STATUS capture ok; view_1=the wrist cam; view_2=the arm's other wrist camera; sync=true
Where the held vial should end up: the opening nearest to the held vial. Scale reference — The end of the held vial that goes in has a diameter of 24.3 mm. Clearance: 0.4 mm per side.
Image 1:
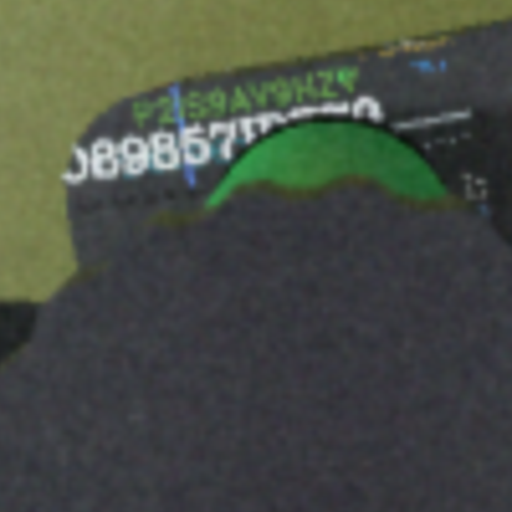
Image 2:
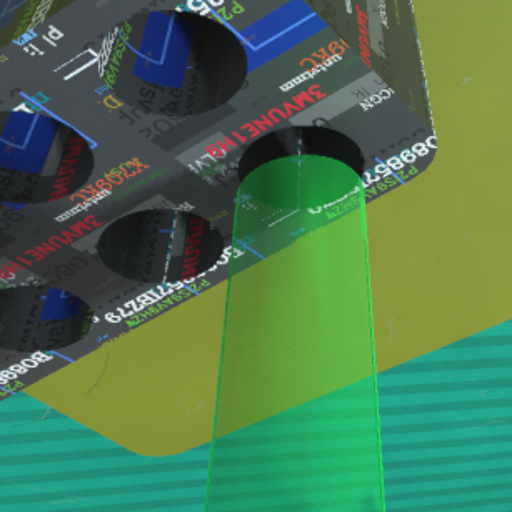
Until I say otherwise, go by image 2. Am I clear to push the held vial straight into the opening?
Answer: Yes. It's lined up and straight, so push it straight in.
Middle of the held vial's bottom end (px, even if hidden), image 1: (331, 241)
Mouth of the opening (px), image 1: (331, 232)
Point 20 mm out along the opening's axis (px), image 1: (331, 256)
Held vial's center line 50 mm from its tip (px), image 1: (330, 322)
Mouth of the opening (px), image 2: (302, 169)
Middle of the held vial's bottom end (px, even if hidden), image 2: (301, 193)
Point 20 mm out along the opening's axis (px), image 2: (300, 258)
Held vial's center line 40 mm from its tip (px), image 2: (297, 414)
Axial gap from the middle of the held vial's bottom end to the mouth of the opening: 6.1 mm
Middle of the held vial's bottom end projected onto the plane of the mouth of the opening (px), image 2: (301, 168)
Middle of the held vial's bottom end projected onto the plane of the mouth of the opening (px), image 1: (331, 234)
